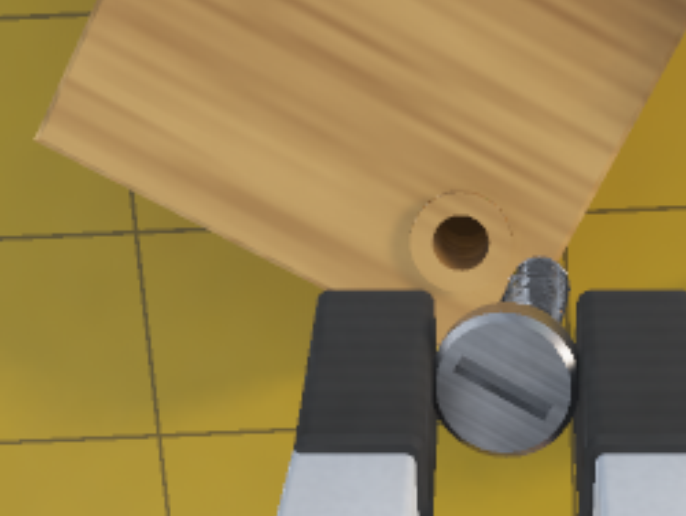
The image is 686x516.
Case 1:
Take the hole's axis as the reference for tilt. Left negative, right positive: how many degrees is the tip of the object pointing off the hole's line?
6°
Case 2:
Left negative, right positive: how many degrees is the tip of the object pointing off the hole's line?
6°
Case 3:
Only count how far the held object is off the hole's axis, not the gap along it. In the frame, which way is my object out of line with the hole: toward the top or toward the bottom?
top
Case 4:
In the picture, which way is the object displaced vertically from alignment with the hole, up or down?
Up
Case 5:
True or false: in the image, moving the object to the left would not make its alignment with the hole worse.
True
